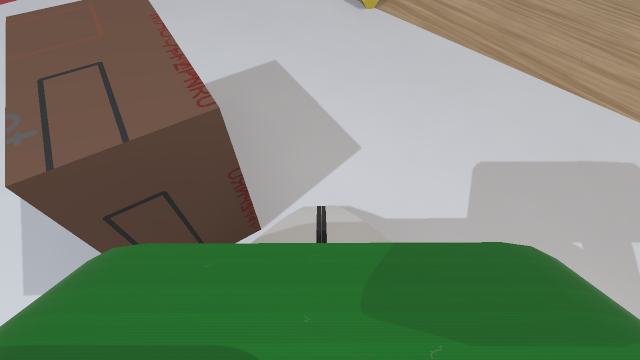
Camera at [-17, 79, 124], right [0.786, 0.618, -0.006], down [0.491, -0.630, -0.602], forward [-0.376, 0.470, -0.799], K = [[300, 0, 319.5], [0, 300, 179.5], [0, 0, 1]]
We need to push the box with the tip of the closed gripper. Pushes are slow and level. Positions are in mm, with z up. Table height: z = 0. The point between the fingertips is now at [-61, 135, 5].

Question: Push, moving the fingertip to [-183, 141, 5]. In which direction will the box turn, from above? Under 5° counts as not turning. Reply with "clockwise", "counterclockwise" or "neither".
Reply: counterclockwise

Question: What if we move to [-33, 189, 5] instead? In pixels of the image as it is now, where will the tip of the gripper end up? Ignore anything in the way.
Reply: [430, 170]
